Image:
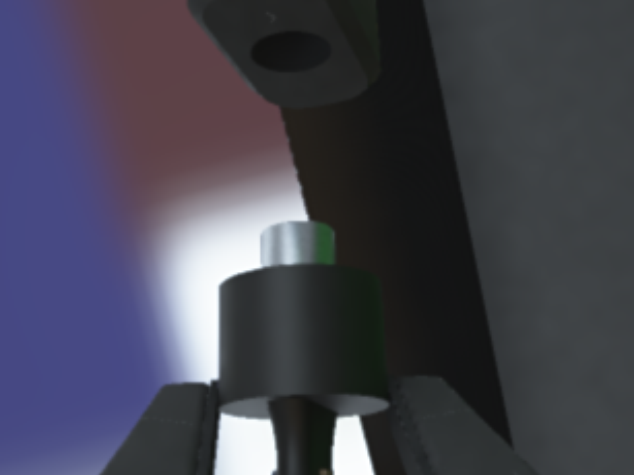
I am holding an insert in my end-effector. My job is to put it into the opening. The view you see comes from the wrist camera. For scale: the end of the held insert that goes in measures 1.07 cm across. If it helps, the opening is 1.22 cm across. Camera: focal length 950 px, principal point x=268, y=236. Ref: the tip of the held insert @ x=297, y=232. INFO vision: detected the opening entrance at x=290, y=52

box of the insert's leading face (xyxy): [261, 220, 332, 243]
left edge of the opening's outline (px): x=250, y=54
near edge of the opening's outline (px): x=290, y=31
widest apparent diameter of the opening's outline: 81 px
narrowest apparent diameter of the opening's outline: 41 px
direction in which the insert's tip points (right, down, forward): [-0.02, -0.95, 0.32]
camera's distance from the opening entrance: 14.5 cm
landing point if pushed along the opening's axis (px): x=290, y=62
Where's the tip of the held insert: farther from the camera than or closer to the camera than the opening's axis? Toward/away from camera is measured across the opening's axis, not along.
farther
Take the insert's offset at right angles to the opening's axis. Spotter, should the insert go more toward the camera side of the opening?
Yes
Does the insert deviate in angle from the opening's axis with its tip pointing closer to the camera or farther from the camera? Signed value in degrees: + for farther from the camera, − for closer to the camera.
0
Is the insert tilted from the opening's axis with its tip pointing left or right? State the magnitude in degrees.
0°
